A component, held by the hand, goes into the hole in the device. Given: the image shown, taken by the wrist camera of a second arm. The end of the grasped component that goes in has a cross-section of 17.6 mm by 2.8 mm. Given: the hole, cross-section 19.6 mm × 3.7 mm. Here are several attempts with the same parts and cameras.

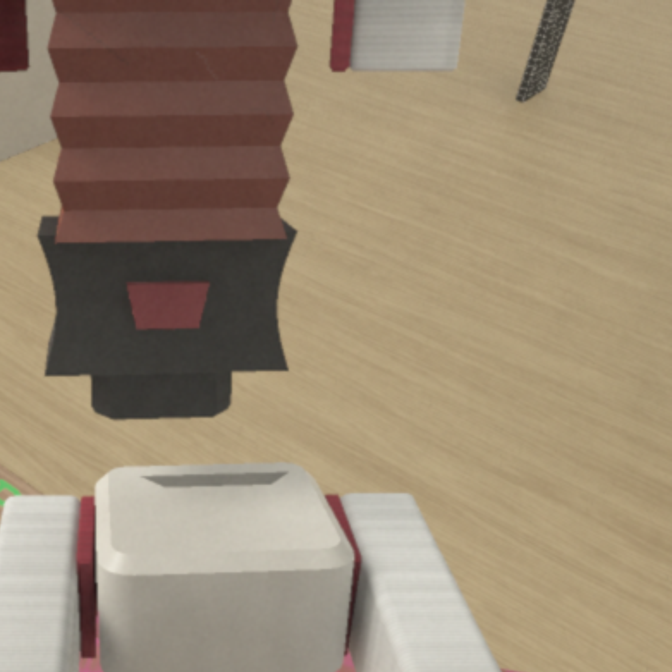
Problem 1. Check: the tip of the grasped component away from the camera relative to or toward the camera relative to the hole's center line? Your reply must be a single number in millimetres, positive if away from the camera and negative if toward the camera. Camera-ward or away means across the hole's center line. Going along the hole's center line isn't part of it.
1
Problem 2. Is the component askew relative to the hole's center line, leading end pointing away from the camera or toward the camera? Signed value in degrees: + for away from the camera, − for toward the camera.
0
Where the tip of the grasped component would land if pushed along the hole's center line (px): (162, 476)
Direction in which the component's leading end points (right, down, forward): [0.01, 0.91, 0.41]
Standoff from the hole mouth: 8 mm

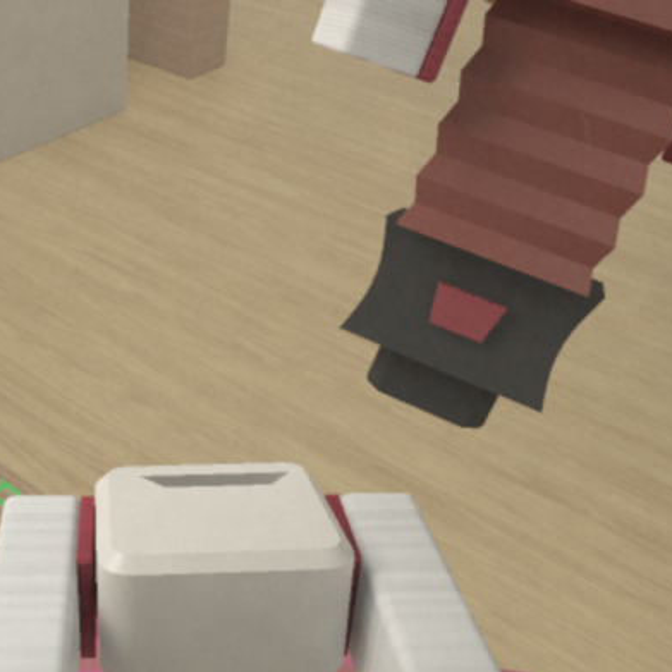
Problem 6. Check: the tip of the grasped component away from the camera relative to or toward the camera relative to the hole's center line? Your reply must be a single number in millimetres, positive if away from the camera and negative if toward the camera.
22
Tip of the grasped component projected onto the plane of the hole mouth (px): (417, 430)
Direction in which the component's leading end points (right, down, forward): [-0.28, 0.85, 0.45]
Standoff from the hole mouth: 4 mm

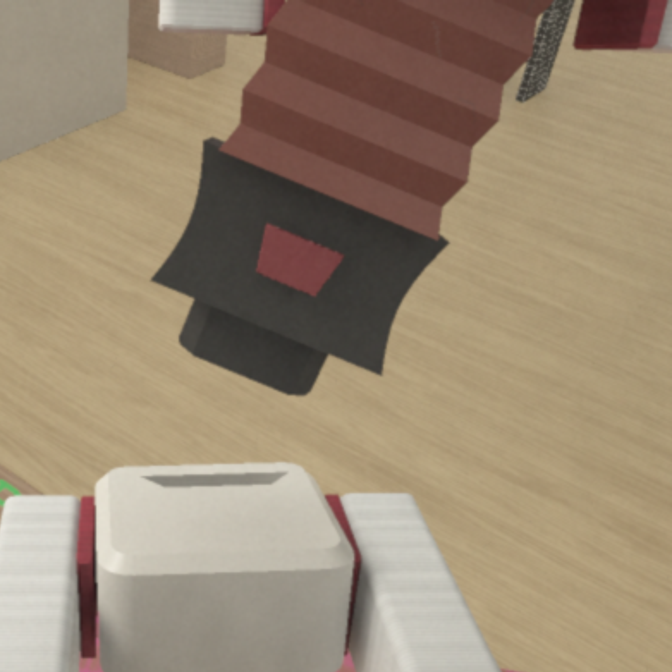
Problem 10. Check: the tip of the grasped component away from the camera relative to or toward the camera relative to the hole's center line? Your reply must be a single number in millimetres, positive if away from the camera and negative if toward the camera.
1
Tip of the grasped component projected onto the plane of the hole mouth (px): (237, 476)
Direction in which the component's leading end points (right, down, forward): [-0.35, 0.85, 0.40]
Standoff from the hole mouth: 14 mm
